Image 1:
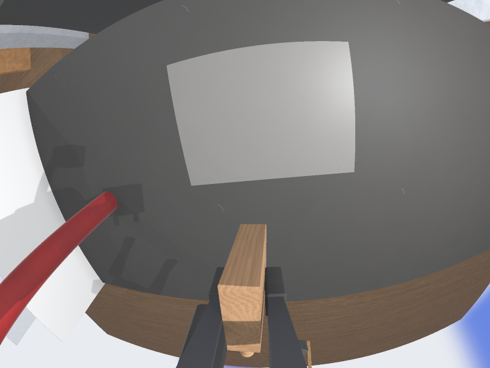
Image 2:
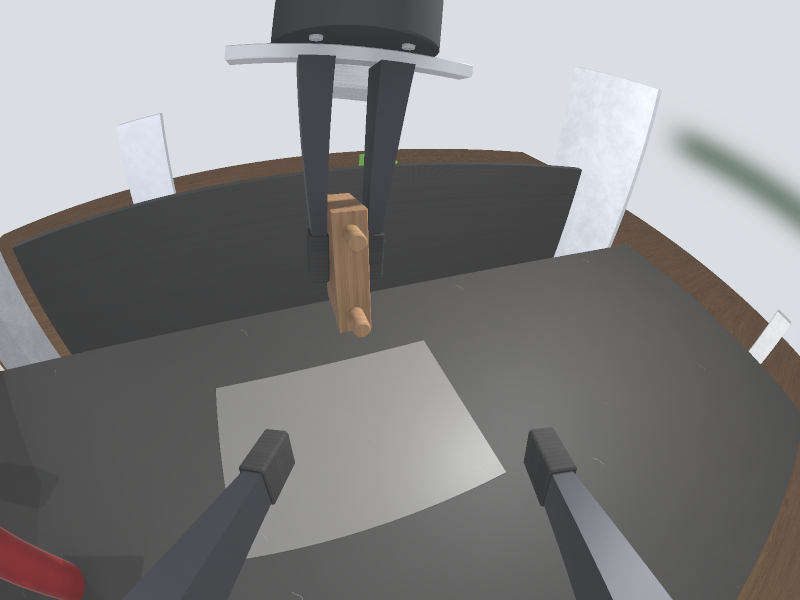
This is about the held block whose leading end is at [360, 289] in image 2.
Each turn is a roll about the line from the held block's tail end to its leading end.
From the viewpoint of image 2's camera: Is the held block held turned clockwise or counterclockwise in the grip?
Counterclockwise
